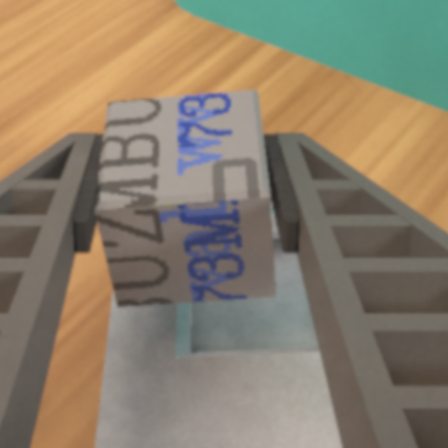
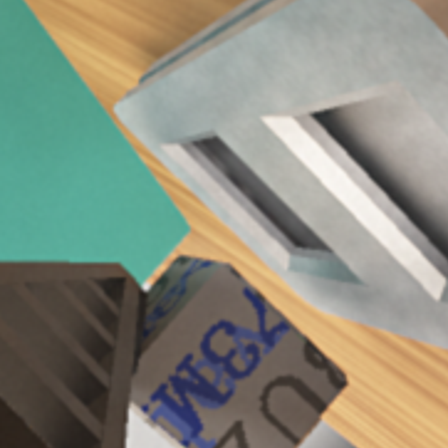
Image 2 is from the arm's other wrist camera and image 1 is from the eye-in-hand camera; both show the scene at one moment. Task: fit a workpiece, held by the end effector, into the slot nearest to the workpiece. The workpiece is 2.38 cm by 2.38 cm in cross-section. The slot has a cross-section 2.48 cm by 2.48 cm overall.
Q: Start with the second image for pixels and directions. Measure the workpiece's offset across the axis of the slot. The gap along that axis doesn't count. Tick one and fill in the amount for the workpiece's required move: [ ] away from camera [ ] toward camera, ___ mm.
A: Toward camera, 3 mm
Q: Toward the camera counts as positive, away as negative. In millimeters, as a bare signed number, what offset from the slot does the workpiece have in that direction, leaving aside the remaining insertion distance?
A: -3
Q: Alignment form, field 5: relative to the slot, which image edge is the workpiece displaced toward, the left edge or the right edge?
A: Right edge
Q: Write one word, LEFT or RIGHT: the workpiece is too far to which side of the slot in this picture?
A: RIGHT
